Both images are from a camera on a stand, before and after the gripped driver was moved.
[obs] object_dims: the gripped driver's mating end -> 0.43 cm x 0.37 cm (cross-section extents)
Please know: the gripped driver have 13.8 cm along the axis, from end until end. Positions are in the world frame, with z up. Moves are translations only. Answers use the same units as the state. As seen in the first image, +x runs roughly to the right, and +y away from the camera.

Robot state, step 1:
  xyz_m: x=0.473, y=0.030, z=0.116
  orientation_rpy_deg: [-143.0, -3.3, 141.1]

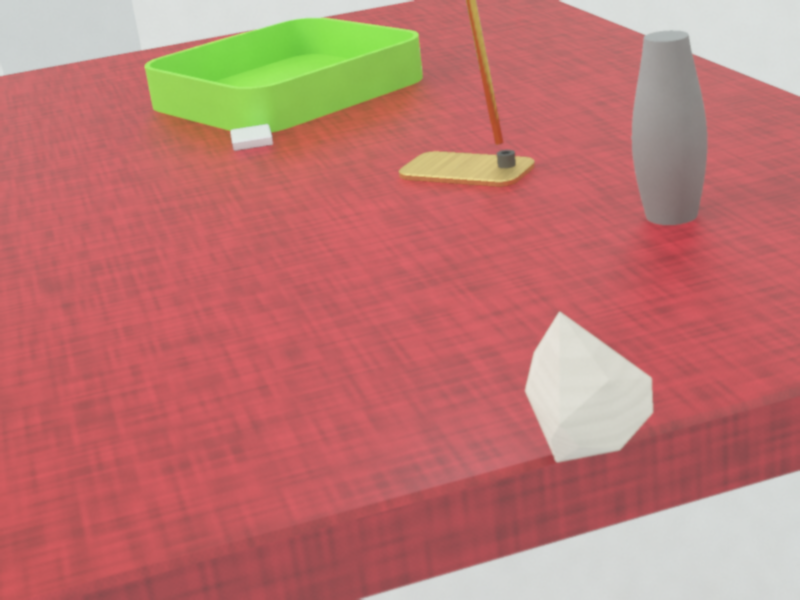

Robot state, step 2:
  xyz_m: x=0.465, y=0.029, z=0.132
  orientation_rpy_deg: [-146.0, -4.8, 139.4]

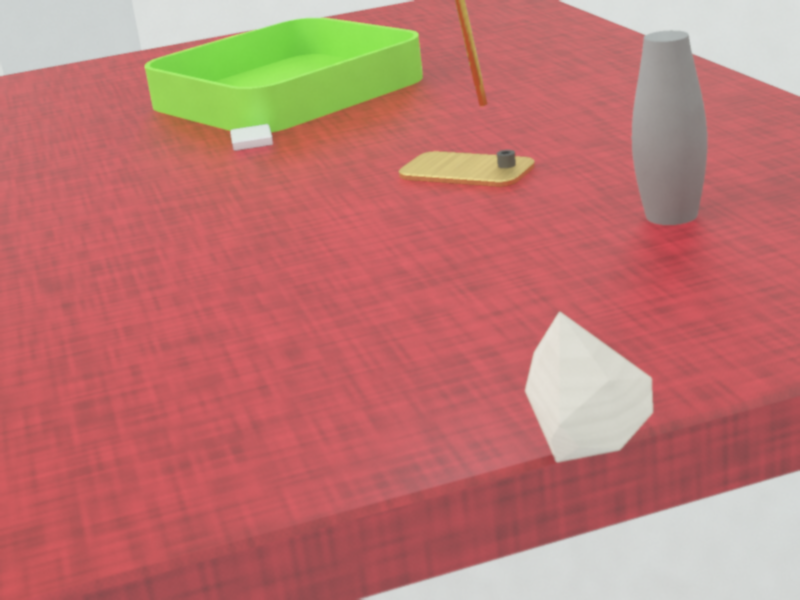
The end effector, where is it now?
x=0.465, y=0.029, z=0.132
